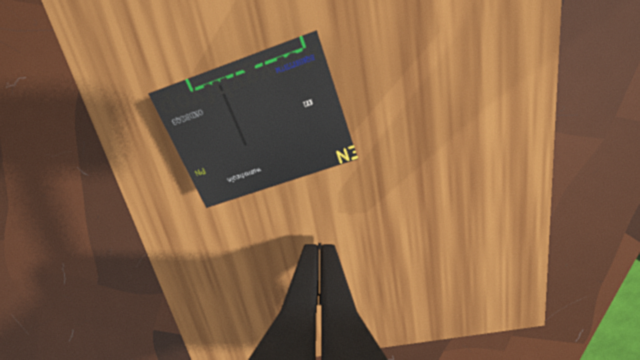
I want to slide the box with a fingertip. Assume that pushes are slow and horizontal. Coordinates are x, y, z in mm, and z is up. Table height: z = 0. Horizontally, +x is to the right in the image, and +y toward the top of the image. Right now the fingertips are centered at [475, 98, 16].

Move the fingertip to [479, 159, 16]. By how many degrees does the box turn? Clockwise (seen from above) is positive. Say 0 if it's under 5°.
-27

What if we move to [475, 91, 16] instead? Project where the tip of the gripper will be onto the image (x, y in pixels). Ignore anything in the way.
[319, 266]

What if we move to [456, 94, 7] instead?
[282, 250]

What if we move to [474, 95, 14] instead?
[318, 258]

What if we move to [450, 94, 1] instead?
[271, 245]

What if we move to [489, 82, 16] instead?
[348, 282]
